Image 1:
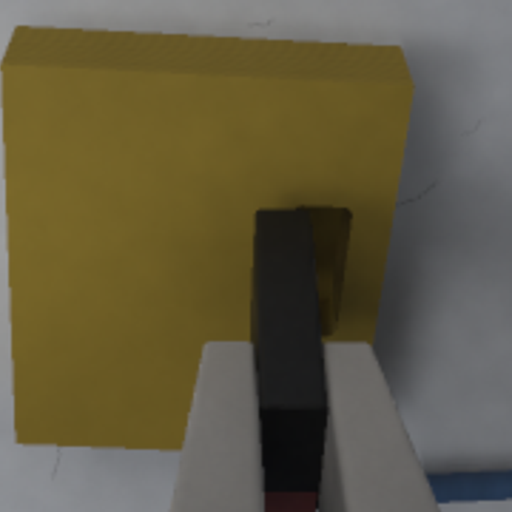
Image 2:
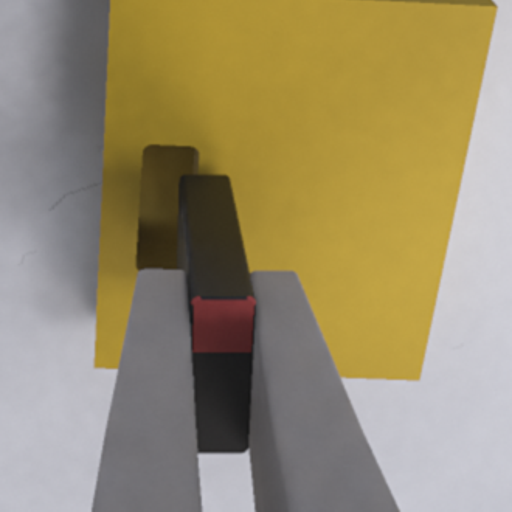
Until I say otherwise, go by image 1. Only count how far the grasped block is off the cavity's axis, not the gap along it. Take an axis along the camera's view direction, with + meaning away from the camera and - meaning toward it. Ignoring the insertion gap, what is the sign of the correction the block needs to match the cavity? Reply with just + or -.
+
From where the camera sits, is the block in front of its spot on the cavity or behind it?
in front
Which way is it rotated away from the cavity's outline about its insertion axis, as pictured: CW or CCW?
CCW
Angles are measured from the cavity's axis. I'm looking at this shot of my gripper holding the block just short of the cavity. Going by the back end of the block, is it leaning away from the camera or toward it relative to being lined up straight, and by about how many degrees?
Away from the camera, 6.1°
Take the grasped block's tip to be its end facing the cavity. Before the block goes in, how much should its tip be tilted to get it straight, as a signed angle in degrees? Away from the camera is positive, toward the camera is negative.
+6.1°
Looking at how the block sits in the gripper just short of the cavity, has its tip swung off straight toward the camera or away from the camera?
Its tip has swung 6.1° toward the camera.
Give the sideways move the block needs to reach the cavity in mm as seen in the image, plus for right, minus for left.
+4.6 mm
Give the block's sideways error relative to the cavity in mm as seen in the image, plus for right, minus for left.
-4.6 mm
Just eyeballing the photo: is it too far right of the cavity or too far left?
It's too far left.
